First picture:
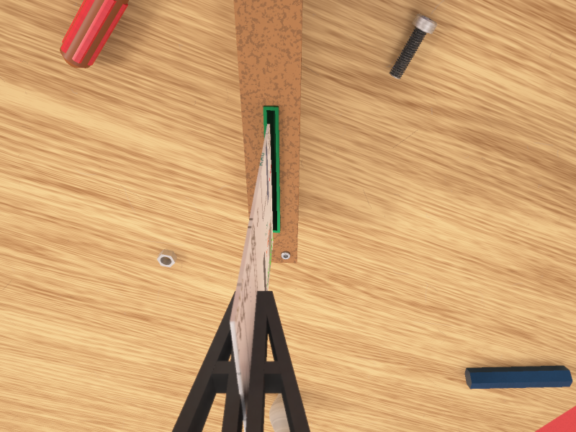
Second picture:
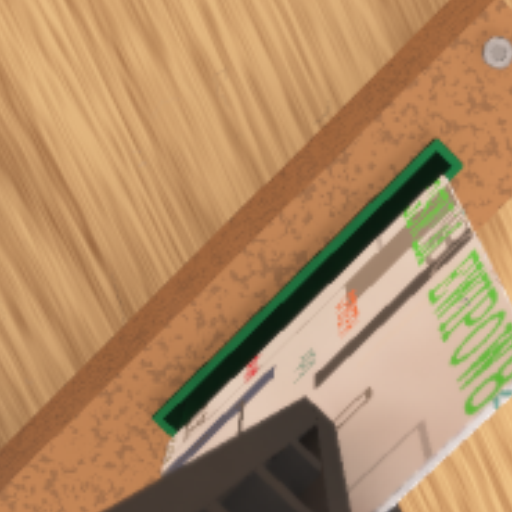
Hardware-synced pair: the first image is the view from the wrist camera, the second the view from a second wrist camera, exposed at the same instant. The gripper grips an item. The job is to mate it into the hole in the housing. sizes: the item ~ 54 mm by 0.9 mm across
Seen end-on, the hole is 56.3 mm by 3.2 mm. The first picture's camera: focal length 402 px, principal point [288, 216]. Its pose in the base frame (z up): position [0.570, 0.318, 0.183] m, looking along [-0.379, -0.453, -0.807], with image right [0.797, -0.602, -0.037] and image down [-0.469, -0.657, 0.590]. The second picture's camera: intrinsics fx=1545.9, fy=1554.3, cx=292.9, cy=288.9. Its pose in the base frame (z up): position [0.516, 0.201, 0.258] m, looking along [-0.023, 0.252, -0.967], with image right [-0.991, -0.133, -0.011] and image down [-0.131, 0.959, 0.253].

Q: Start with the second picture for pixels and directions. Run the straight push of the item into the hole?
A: Yes. It's lined up and straight, so push it straight in.
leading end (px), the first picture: [270, 188]
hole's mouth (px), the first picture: [272, 176]
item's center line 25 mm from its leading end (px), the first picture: [265, 228]
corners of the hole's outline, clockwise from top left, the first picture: [266, 110], [275, 110], [277, 230], [270, 230]
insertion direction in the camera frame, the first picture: [0.04, -0.59, 0.81]
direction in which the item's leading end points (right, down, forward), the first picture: [0.04, -0.60, 0.80]
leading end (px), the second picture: [304, 313]
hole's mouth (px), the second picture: [304, 295]
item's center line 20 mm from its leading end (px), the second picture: [305, 354]
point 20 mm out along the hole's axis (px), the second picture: [303, 334]
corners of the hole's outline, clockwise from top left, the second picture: [162, 418], [437, 150], [452, 166], [178, 433]
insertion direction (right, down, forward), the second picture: [0.01, -0.25, 0.97]
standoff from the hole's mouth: 9 mm
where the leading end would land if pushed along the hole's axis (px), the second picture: [305, 295]
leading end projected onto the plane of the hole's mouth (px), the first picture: [272, 176]
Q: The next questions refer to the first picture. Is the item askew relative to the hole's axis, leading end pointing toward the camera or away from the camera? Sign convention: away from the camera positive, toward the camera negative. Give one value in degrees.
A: -0.5
